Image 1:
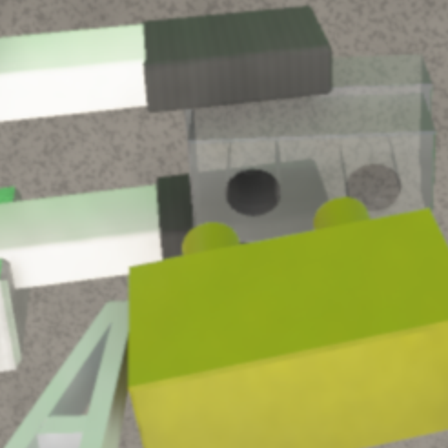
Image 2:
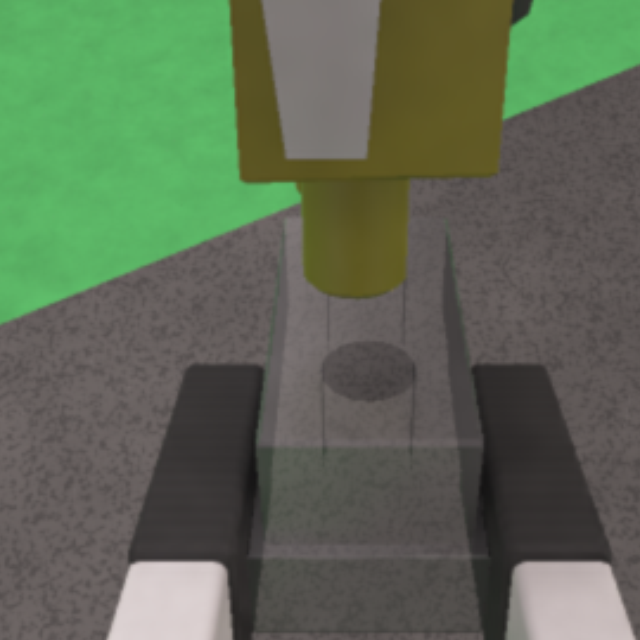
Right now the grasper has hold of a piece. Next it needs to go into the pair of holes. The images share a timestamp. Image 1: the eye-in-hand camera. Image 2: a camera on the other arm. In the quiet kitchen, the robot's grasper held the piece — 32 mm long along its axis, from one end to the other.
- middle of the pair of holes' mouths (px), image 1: (313, 190)
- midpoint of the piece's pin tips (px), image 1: (275, 230)
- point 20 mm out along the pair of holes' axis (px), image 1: (320, 274)
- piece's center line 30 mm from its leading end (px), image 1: (313, 391)
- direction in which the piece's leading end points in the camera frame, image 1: [-0.16, -0.39, 0.91]
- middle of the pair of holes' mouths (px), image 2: (367, 310)
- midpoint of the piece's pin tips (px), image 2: (345, 231)
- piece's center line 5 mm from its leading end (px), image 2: (345, 176)
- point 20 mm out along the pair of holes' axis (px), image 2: (369, 122)
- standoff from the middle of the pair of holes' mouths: 12.6 mm
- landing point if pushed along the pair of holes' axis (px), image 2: (346, 346)
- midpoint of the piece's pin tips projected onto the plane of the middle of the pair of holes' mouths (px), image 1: (274, 180)

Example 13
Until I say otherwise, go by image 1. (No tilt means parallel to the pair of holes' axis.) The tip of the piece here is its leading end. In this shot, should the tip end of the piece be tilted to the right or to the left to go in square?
It should be tilted to the right.

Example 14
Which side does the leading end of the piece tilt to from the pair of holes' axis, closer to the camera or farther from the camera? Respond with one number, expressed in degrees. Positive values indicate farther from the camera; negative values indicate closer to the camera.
0

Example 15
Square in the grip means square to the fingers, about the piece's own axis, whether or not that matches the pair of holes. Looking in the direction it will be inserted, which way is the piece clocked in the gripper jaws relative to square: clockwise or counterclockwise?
Counterclockwise

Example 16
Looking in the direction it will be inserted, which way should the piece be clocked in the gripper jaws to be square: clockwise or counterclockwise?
Clockwise

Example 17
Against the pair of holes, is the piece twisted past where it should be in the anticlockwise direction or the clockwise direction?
anticlockwise

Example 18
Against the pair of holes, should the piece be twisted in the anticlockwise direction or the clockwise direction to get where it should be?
clockwise

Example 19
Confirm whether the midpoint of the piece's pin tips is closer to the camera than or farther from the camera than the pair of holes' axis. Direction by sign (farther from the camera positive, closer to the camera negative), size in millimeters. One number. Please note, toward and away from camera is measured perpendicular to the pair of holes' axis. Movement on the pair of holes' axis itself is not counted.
-2.1

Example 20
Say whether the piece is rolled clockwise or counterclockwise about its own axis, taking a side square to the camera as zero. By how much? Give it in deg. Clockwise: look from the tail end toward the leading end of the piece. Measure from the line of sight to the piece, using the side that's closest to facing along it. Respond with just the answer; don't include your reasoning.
clockwise, 4 deg

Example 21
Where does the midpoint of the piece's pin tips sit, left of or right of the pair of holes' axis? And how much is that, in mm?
left, 5.8 mm

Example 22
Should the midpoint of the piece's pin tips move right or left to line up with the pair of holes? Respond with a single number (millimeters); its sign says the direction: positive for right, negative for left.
5.8
